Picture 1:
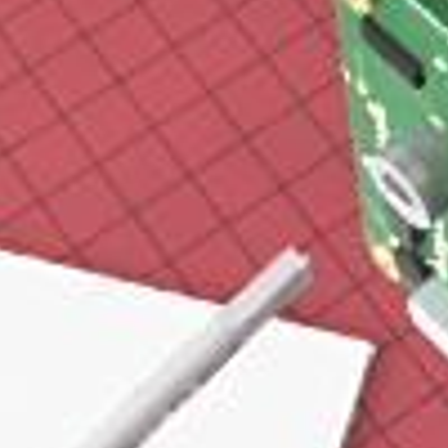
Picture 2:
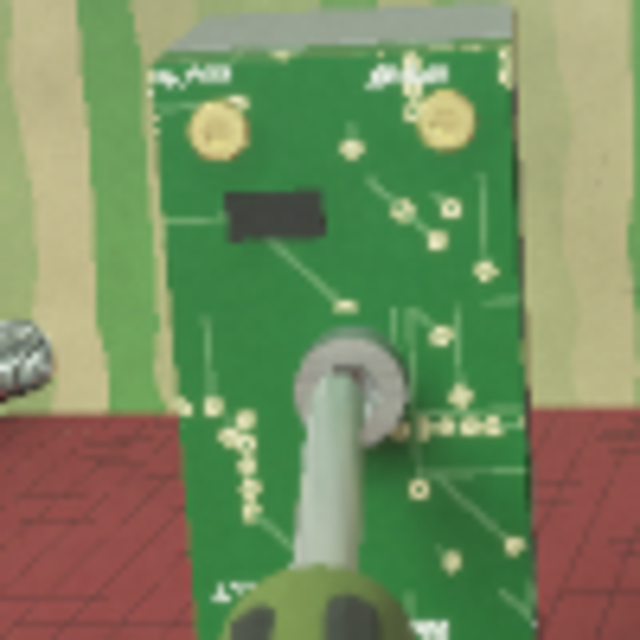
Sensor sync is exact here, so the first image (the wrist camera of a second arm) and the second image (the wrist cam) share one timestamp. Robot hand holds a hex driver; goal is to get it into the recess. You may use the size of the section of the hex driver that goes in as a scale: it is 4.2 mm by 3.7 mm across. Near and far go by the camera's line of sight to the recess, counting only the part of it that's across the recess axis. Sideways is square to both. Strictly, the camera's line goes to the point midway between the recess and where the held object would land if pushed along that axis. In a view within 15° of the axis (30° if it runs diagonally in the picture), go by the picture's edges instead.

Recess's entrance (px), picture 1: x=398, y=192
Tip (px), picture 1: x=302, y=261
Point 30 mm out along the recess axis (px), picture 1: x=172, y=388
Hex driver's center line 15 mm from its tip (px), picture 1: x=192, y=366
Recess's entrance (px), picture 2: x=350, y=393
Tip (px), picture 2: x=337, y=396
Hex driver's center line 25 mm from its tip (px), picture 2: x=332, y=471
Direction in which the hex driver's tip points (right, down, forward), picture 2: [-0.05, -0.34, 0.94]
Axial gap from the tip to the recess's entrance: 12.7 mm
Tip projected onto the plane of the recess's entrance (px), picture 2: x=346, y=365
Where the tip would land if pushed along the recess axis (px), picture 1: x=396, y=180
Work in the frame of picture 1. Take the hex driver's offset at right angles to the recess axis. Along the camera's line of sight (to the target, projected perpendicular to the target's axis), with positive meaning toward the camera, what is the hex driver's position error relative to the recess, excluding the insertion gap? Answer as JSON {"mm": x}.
{"mm": 2.1}
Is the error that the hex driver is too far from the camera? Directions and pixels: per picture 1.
No
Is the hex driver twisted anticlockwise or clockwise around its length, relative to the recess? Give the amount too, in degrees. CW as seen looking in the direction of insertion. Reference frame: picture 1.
Hard to tell from this view: probably between 27° clockwise and 3° anticlockwise. I'd look again from closer, or from another side.
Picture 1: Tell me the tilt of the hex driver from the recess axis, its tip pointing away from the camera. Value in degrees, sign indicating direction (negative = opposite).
0
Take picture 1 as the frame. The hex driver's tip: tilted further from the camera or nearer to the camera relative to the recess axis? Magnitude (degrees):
0°
